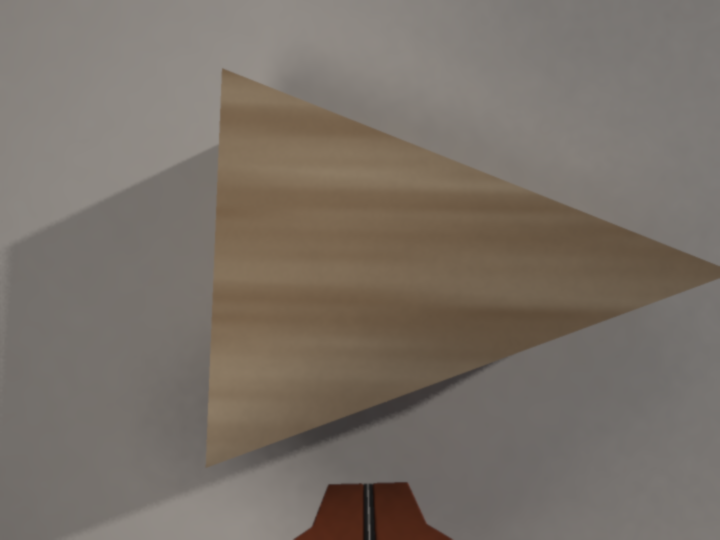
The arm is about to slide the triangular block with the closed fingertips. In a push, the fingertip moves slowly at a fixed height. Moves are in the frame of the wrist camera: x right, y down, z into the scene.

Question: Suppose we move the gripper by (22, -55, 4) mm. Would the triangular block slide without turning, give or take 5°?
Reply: No

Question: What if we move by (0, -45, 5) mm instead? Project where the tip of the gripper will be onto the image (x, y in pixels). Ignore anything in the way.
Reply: (368, 274)
